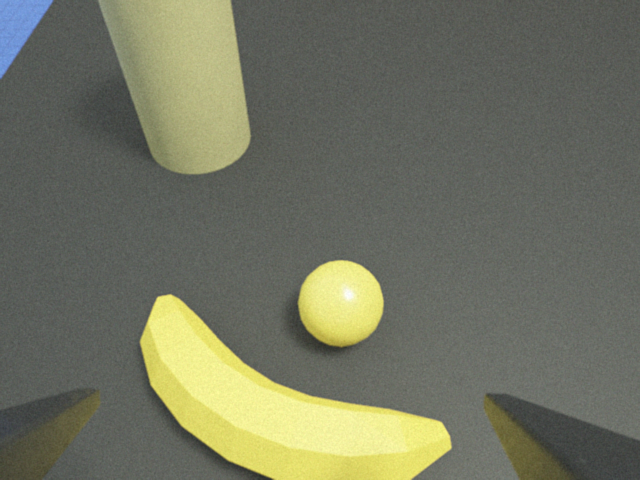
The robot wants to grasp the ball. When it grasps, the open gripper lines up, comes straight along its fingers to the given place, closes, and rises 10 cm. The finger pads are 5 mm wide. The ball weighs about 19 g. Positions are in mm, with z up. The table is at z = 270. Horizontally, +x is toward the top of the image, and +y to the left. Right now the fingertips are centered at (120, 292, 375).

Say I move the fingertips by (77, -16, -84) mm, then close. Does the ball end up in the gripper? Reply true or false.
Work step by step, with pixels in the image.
Open fingertips: (237, 307) and (446, 309)
Their height above the table: 21 mm
Way in: clear.
The fingers overlap it by 16 mm from their tips.
Width at the pads: 37 mm
Once gripped, the pads press on it about 15° from head-on.
Weight: about 19 g
Center of mass: (340, 303)
The pads can hold that.
Answer: true
